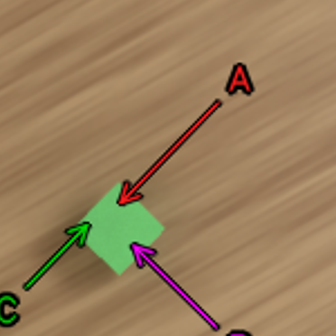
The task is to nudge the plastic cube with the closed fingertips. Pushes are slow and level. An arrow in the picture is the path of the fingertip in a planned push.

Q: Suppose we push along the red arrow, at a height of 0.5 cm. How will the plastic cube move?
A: It slides, and turns counterclockwise by about 20° (seen from above).
